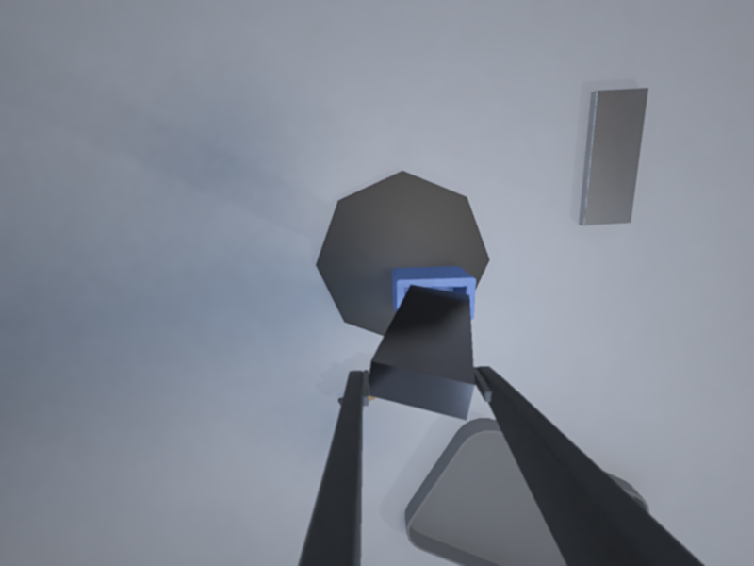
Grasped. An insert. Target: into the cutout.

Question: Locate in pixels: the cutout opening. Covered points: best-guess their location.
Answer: [436, 300]

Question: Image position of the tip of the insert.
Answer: [437, 300]

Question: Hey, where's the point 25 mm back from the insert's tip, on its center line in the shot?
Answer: [434, 312]

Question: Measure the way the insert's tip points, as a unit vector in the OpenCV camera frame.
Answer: [0.24, -0.28, 0.93]

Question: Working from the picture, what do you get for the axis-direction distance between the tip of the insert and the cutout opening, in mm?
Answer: 9

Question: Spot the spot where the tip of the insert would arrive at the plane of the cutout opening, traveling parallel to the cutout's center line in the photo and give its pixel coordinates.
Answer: [435, 296]

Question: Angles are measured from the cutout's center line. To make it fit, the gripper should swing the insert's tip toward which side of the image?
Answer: Left

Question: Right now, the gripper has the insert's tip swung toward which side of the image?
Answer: Right

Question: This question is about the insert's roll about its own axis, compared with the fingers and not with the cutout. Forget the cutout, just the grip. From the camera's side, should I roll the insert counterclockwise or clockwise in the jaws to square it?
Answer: counterclockwise

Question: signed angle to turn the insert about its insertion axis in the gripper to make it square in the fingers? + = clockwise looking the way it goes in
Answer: -8°

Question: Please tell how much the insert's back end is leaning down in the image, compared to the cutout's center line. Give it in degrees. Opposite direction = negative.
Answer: 2

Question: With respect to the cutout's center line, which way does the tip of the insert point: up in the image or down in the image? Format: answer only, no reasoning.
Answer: Up

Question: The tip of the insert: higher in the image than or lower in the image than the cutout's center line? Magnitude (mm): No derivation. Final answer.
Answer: 3 mm higher

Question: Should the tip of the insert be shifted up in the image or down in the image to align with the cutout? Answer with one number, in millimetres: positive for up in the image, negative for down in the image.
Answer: -3

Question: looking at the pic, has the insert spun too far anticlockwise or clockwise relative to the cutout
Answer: clockwise

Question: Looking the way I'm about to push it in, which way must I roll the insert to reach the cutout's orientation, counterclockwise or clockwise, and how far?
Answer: Counterclockwise, 8°.
